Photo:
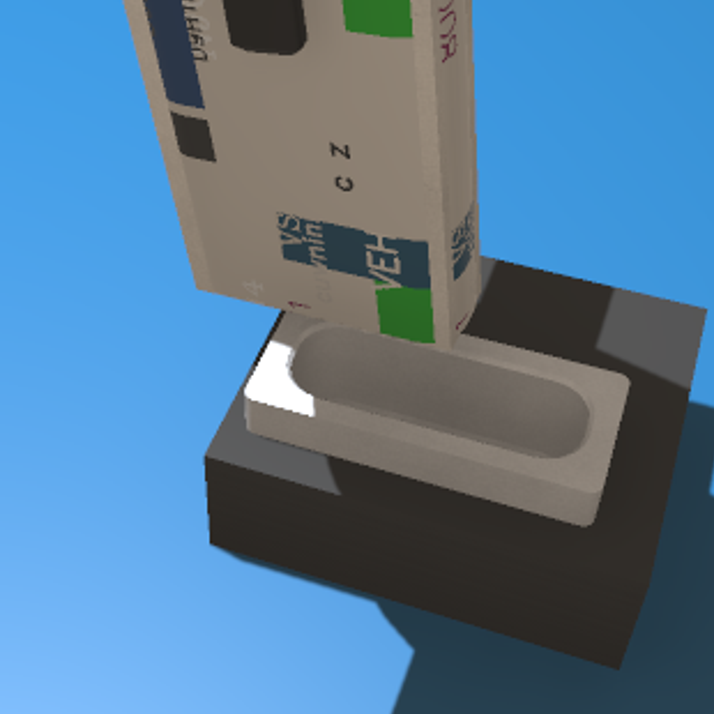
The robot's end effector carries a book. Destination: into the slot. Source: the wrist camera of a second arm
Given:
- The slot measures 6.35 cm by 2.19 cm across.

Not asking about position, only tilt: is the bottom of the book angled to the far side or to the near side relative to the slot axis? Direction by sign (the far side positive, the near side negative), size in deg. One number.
2

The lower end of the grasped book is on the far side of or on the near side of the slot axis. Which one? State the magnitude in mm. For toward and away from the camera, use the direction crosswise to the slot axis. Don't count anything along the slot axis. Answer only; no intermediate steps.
22.4 mm to the far side

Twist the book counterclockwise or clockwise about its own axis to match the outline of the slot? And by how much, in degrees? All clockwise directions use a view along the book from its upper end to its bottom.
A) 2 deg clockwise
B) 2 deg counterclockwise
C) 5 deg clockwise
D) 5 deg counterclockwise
D

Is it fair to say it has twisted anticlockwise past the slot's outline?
No

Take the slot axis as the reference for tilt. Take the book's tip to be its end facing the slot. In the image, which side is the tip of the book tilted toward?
Right

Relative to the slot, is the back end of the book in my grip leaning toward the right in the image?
No
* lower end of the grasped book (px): [337, 290]
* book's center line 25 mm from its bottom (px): [325, 205]
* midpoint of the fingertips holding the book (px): [295, 8]
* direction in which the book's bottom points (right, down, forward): [0.14, 0.67, 0.73]
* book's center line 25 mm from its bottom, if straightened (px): [341, 203]
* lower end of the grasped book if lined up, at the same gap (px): [439, 372]
